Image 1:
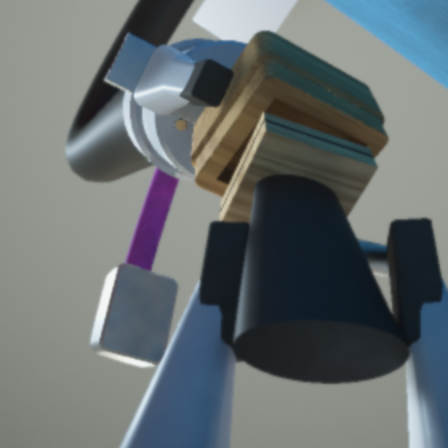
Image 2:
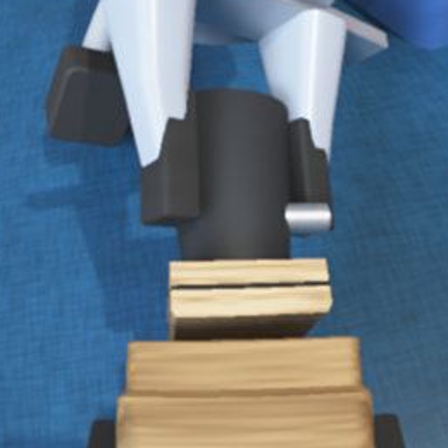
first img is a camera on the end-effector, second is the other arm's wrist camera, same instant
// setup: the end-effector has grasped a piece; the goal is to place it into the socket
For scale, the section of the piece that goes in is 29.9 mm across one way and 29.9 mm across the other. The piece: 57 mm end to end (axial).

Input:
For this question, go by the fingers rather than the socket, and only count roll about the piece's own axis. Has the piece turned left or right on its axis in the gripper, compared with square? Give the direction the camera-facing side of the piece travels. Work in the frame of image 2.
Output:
left

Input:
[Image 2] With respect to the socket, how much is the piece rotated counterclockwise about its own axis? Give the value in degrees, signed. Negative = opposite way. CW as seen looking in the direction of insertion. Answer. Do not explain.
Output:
+9

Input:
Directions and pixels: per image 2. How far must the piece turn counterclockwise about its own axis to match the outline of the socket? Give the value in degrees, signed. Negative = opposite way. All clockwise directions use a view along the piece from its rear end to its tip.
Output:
-9

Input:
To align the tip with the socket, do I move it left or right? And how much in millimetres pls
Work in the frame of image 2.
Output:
right, 0.1 mm

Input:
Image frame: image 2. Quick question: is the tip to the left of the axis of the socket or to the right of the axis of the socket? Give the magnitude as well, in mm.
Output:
left, 0.1 mm

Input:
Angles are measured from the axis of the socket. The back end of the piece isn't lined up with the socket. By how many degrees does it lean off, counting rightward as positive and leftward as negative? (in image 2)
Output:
-3°

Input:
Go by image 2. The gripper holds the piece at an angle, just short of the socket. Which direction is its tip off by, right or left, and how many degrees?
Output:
Right, 3 degrees

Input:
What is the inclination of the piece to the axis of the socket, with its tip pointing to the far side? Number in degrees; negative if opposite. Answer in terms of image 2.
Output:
-3

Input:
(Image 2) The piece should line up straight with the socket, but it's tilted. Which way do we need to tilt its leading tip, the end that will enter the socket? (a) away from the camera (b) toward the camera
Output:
a

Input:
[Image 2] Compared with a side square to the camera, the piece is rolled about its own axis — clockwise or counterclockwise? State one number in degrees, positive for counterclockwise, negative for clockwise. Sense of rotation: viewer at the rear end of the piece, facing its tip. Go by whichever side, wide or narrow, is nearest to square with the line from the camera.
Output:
+10
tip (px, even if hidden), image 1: (293, 173)
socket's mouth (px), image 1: (291, 162)
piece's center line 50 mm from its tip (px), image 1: (320, 323)
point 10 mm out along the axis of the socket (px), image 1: (296, 186)
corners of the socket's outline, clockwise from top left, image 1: (274, 97), (368, 144), (305, 216), (215, 179)
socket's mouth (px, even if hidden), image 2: (243, 357)
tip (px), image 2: (242, 334)
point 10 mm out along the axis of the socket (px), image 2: (242, 310)
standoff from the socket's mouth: 4.8 mm
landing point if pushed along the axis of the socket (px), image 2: (243, 357)
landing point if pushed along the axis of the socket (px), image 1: (291, 162)

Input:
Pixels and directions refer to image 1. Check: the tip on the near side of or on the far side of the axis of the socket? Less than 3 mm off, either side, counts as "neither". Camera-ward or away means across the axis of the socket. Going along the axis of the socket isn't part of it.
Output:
neither

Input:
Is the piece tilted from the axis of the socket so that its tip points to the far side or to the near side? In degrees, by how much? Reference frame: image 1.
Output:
far side, 5 deg

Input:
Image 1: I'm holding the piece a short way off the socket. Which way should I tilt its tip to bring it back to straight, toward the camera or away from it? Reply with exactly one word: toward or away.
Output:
toward
